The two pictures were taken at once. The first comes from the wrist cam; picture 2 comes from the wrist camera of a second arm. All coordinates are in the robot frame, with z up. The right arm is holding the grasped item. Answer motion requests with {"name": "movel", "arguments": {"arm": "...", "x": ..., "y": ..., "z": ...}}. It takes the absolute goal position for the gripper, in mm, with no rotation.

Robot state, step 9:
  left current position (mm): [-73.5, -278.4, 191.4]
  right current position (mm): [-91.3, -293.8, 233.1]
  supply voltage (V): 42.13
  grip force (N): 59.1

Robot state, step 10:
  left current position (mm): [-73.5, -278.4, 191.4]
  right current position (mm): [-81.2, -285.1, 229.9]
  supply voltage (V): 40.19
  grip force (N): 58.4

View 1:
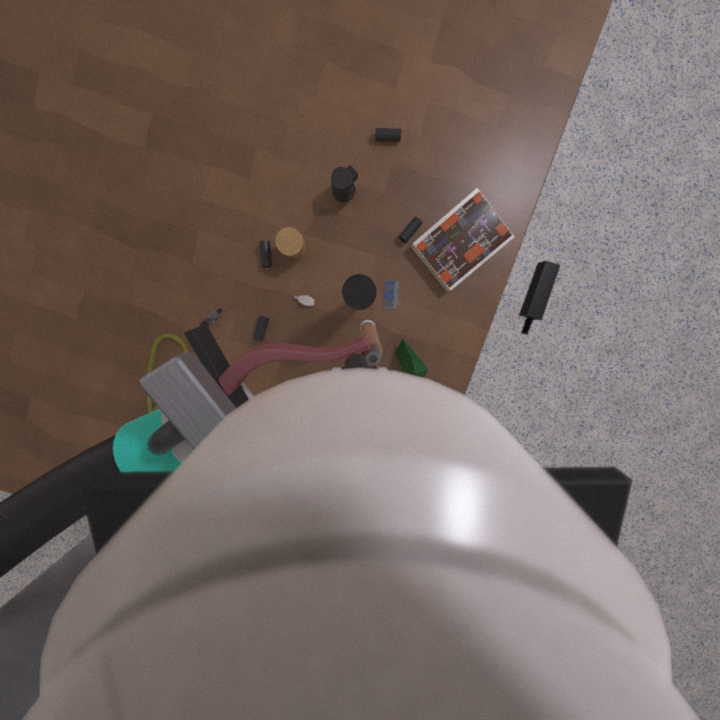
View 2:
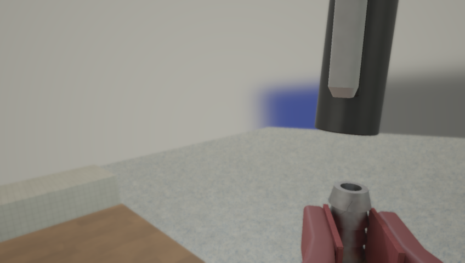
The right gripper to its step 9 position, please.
{"name": "movel", "arguments": {"arm": "right", "x": -91.3, "y": -293.8, "z": 233.1}}
